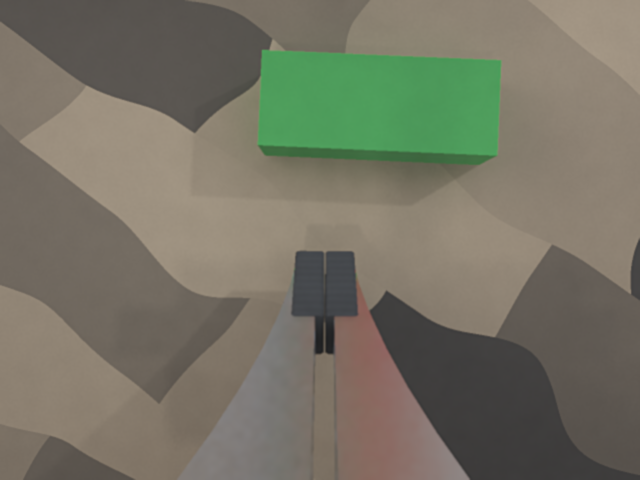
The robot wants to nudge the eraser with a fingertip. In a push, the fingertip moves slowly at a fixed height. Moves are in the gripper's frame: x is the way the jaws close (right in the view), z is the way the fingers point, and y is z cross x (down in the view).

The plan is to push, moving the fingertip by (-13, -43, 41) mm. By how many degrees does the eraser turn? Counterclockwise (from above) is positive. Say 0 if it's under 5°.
-47

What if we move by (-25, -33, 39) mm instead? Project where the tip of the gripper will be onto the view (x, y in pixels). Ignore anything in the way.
(233, 82)

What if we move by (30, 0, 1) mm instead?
(441, 270)
